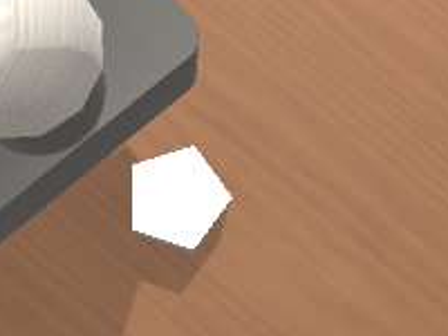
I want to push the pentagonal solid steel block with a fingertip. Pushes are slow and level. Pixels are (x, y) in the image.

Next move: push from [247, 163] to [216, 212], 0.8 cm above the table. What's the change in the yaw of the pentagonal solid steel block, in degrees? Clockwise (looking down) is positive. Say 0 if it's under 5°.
23
